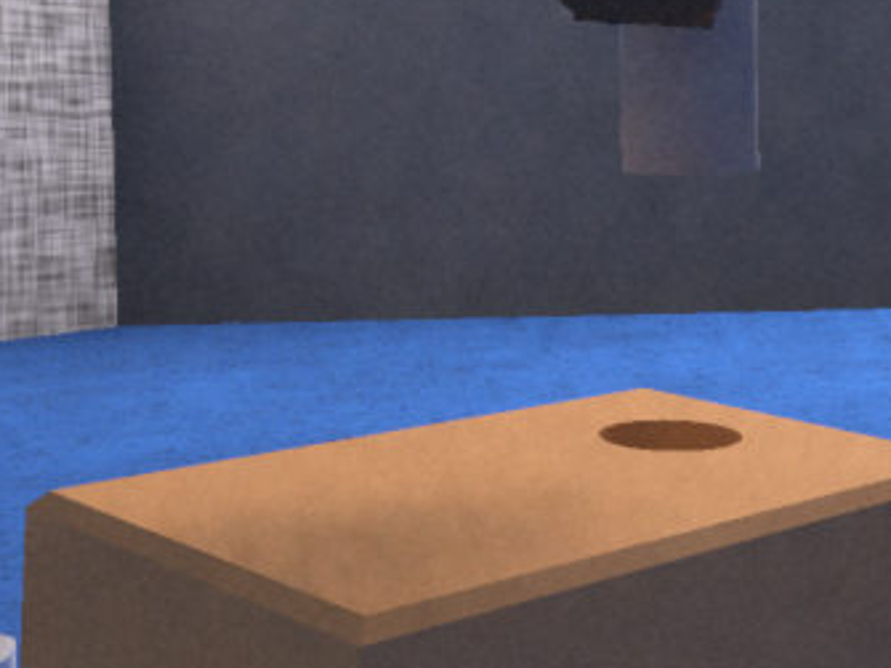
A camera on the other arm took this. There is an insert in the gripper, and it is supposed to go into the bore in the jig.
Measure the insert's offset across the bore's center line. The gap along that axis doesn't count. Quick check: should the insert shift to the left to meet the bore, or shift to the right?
It should shift to the left.
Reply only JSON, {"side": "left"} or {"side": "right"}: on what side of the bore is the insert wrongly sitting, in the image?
{"side": "right"}
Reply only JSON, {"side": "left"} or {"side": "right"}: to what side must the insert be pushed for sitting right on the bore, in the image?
{"side": "left"}
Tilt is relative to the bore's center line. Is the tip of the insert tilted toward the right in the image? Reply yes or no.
yes
